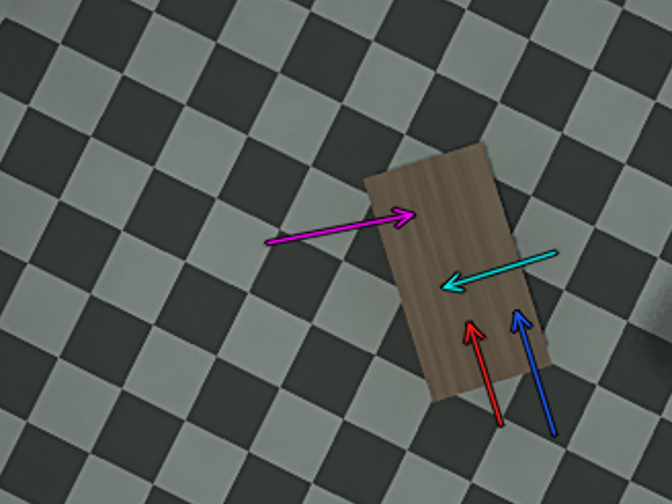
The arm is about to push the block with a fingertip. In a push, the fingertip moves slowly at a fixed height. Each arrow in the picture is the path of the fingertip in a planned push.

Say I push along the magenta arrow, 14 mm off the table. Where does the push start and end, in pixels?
From (267, 243) to (411, 214)

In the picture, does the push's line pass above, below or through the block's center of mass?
Above it

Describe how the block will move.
It slides, and turns clockwise by about 25° (seen from above).
